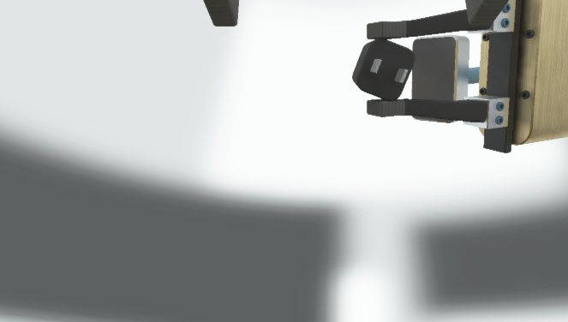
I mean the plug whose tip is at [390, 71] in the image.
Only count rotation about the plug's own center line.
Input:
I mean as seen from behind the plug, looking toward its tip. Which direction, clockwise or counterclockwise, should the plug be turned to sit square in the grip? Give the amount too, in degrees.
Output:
22° clockwise
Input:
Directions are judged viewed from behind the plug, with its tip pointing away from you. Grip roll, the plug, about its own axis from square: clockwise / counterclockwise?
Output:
Counterclockwise
